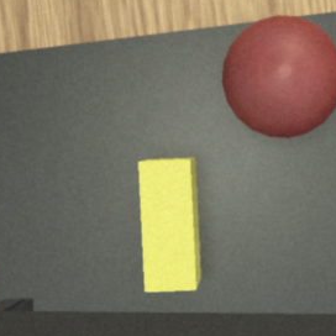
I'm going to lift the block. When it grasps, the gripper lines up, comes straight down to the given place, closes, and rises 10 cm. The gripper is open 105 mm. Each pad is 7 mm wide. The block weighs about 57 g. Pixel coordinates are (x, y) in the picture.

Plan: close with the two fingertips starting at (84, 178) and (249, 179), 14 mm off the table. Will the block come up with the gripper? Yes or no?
Yes
